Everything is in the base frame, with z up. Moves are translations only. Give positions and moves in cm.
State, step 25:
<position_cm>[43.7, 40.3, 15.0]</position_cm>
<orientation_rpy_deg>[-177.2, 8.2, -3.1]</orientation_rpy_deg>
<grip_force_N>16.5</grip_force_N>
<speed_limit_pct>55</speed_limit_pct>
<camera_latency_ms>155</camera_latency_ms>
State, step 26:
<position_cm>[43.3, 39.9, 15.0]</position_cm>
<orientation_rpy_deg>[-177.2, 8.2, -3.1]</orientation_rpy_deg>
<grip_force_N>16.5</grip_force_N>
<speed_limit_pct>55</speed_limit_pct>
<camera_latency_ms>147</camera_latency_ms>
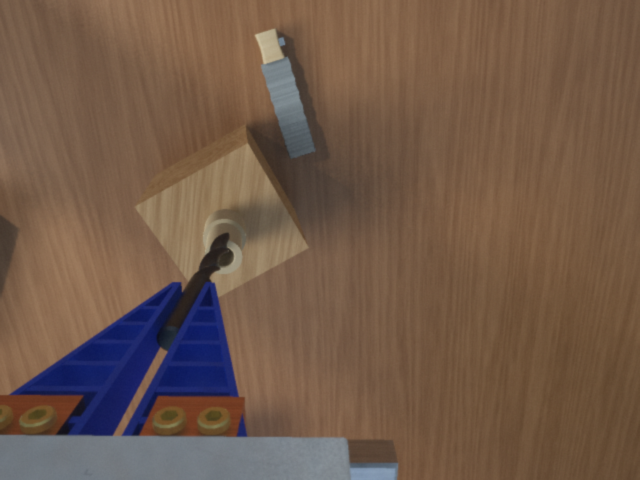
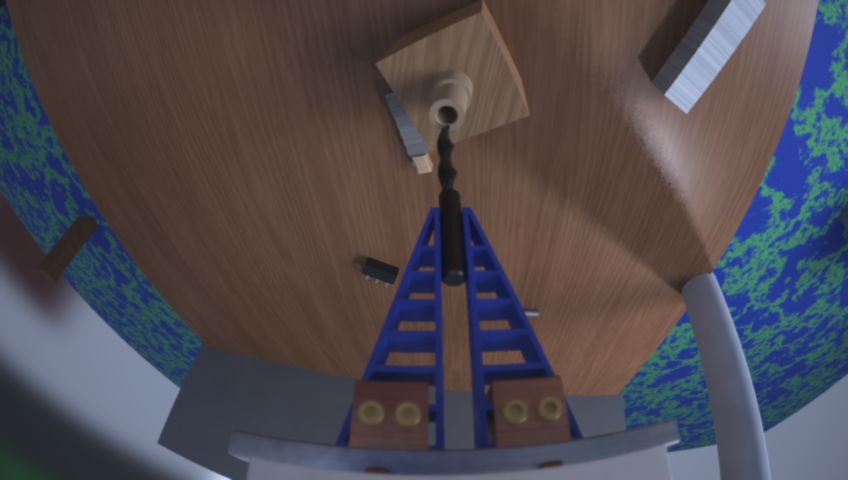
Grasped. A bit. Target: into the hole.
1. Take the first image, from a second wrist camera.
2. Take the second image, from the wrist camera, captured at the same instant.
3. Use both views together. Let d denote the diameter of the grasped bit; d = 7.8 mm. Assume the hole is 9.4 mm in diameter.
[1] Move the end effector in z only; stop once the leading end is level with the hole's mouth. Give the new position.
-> [43.3, 39.9, 15.0]

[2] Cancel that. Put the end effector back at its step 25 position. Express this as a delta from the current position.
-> [0.4, 0.4, 0.0]

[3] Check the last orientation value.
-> [-177.2, 8.2, -3.1]
